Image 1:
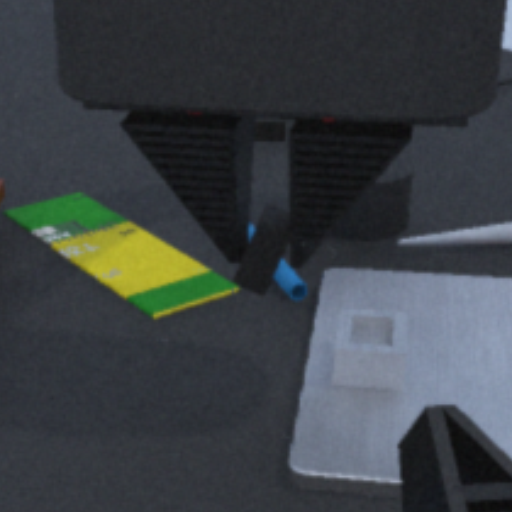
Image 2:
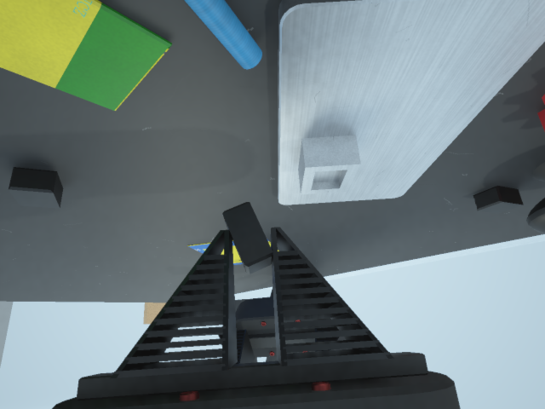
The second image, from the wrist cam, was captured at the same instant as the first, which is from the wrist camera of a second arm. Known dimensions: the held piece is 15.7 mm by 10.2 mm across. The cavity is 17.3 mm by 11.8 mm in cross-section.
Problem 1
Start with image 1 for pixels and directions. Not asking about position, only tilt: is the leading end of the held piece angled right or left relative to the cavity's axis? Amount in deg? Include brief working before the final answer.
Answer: Leading end at (251, 280)
20 mm back along its center line: (278, 221)
If it were straight, that would be at (252, 216)
The difference has a component of 25.4 px right
At about 3.54 px/mm, that's 25.4 / 3.54 = 7.2 mm
Its rear end leans asin(7.2 / 20) = 21° that way, so its leading end points left
Answer: 21 degrees left
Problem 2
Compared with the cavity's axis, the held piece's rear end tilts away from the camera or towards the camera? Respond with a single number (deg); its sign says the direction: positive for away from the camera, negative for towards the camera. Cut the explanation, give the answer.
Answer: -1
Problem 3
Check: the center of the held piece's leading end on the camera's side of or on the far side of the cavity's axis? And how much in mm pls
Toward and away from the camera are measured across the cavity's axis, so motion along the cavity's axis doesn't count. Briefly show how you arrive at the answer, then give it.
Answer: Image 1: leading end at (251, 280), cavity at (372, 330)
Image 2: leading end at (236, 213), cavity at (328, 180)
Let g be the gap along the axis, d the offset away from image 1's camera, and s the offset to the right in image 1
s ≈ -35.2 mm
In image 1 it looks 12.2 mm out along the axis: 0.88 g + 0.47 d + 0.03 s = 12.2
In image 2 it looks 7.2 mm out along the axis: 0.92 g - 0.39 d + 0.05 s = 7.2
Solving: g = 12.1 mm, d = 5.6 mm
Answer: 5.6 mm to the far side
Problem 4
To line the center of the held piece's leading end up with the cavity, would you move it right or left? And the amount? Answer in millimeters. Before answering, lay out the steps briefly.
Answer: Leading end at (251, 280), cavity at (372, 330)
Gap along the axis ≈ 12.0 mm
Pushed straight in, it lands at (251, 316)
Its miss has a component of 121.3 px left
Scale that way ≈ 3.44 px/mm
Offset = 121.3 / 3.44 = 35.3 mm
Answer: 35.3 mm right
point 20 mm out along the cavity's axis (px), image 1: (376, 267)
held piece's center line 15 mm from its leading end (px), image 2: (253, 249)
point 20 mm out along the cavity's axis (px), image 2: (334, 230)
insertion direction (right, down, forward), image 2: [-0.06, -0.94, 0.35]
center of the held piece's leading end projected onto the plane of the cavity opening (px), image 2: (235, 183)
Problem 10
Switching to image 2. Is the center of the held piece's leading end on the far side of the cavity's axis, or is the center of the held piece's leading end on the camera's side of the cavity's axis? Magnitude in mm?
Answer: 4.7 mm to the camera's side
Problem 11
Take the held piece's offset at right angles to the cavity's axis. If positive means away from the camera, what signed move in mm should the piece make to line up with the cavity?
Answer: +4.7 mm
